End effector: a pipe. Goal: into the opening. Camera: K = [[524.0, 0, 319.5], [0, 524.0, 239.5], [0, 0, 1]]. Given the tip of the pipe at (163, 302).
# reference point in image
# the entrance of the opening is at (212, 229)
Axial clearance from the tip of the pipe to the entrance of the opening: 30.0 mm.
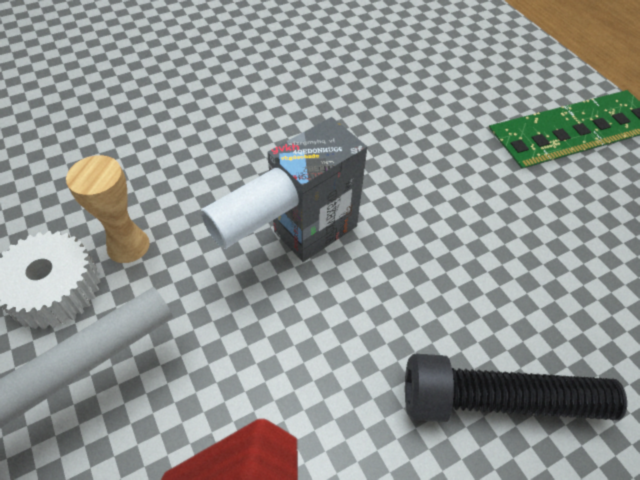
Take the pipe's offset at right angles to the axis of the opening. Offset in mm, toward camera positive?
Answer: -3.6 mm
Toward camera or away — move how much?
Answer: 3.6 mm toward the camera.
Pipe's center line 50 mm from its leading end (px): (32, 383)
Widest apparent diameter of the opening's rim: 38 px
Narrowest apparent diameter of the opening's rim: 9 px
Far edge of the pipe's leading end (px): (161, 302)
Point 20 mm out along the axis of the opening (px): (167, 256)
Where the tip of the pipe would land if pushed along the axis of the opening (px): (229, 261)
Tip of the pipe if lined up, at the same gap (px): (143, 270)
